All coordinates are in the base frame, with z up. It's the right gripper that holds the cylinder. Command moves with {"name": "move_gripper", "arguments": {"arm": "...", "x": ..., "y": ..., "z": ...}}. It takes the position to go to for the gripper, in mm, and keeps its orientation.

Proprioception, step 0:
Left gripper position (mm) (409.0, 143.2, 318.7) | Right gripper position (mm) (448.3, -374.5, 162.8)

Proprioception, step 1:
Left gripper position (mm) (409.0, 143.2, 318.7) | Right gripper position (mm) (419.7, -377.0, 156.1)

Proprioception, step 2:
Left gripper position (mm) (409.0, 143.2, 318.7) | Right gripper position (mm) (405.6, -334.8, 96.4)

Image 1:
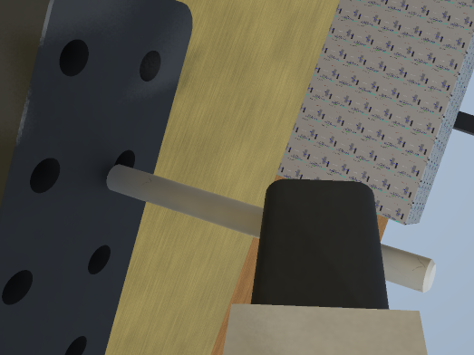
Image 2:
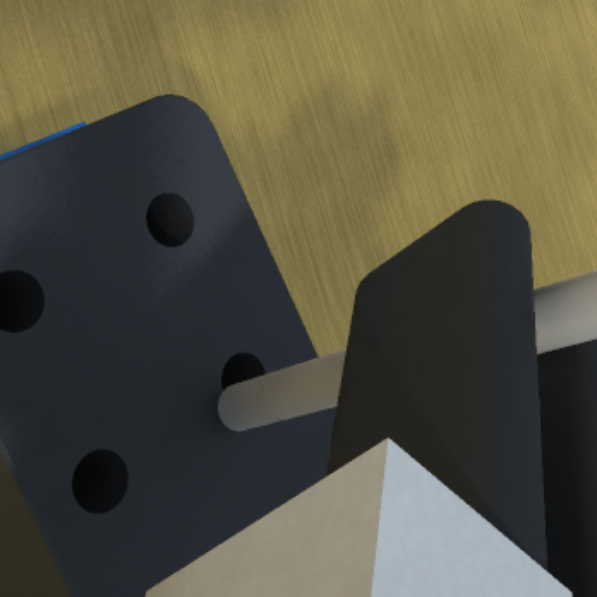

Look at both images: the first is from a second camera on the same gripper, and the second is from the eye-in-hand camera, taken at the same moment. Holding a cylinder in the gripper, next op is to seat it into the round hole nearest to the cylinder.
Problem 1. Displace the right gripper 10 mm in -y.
{"name": "move_gripper", "arguments": {"arm": "right", "x": 405.6, "y": -344.8, "z": 96.4}}
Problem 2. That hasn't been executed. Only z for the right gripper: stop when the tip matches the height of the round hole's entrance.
{"name": "move_gripper", "arguments": {"arm": "right", "x": 405.6, "y": -334.8, "z": 95.9}}
